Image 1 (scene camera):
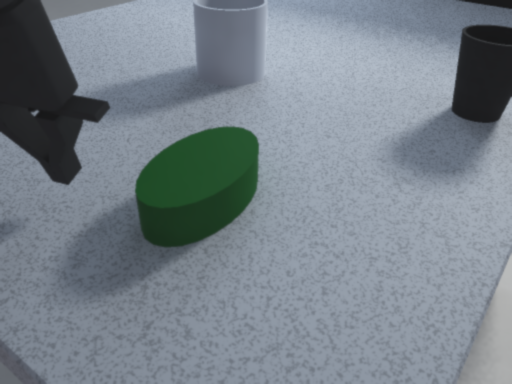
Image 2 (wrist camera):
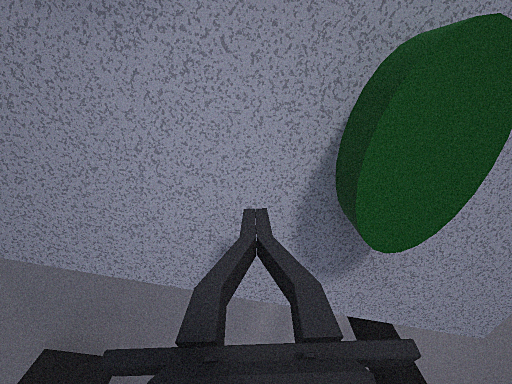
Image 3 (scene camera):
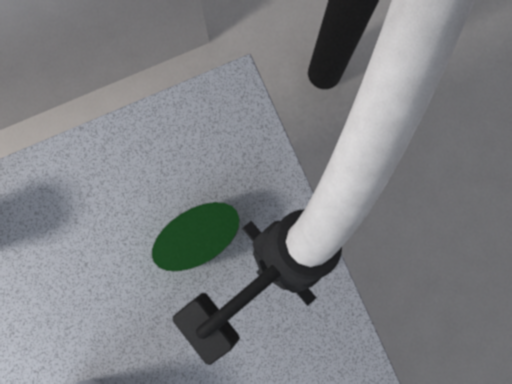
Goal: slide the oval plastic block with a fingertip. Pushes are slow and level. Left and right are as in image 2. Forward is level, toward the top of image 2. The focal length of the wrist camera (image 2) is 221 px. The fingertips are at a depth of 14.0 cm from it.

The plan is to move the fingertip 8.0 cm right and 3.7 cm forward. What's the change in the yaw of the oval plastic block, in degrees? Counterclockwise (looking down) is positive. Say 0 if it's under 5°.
0
